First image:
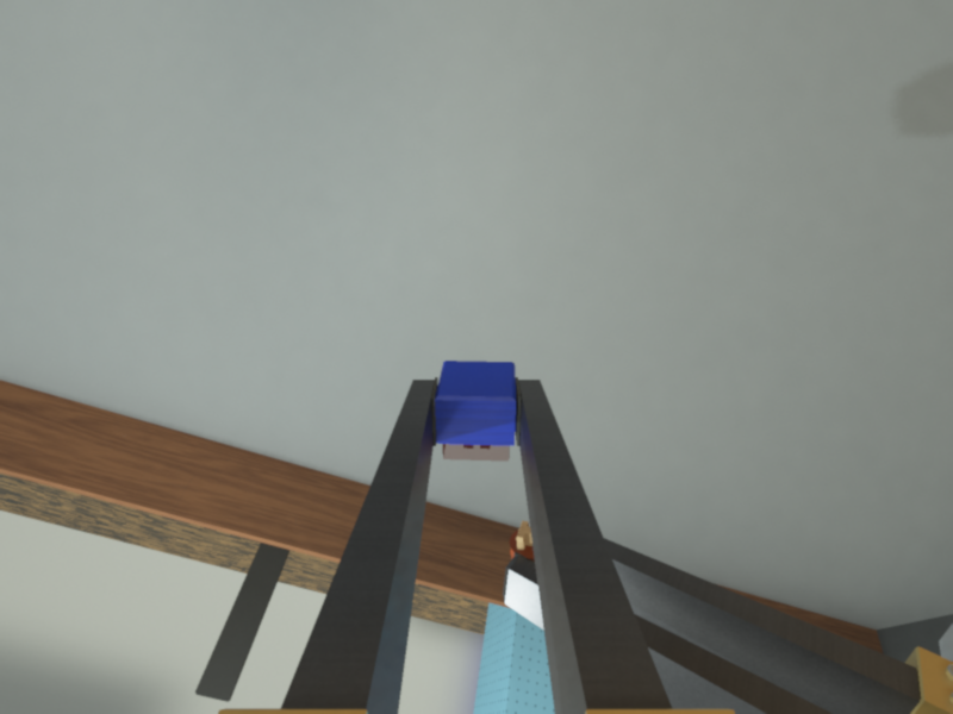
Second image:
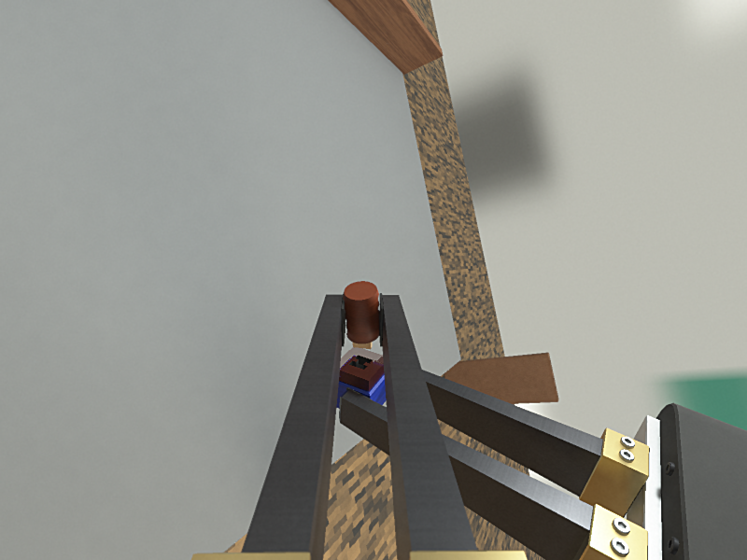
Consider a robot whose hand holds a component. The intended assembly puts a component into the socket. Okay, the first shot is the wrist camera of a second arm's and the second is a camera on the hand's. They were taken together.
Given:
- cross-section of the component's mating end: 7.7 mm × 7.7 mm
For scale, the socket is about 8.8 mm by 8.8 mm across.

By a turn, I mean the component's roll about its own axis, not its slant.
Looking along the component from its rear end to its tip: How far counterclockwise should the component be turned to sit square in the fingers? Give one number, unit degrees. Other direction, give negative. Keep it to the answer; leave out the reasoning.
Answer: 14

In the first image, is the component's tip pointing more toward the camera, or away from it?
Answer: Toward

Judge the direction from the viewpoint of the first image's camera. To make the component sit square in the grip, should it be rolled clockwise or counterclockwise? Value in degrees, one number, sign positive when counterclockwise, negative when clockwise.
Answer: -14

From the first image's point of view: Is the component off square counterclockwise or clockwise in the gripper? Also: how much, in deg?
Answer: Counterclockwise, 14 degrees

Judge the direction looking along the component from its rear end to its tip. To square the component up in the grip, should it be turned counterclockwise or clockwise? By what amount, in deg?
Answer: Counterclockwise, 14 degrees
